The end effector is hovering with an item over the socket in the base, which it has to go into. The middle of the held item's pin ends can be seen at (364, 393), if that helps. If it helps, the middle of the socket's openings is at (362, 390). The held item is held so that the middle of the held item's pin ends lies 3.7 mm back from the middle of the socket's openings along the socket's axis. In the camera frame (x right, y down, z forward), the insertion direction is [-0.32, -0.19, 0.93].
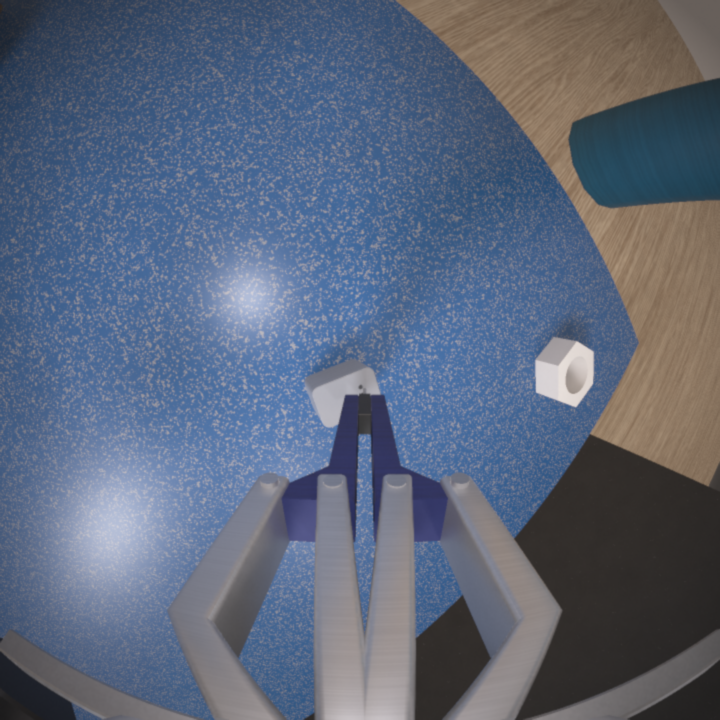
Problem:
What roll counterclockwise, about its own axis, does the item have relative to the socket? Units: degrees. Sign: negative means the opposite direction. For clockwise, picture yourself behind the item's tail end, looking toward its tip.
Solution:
-16.3
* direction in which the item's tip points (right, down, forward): [0.00, -0.33, 0.94]
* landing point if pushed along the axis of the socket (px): (361, 391)
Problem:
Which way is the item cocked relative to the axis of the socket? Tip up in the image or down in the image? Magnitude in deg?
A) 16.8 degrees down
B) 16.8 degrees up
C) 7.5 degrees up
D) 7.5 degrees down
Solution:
C
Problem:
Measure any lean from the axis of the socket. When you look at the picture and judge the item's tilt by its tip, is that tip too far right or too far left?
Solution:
The tip is too far right.
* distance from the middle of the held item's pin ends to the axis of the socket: 0 mm
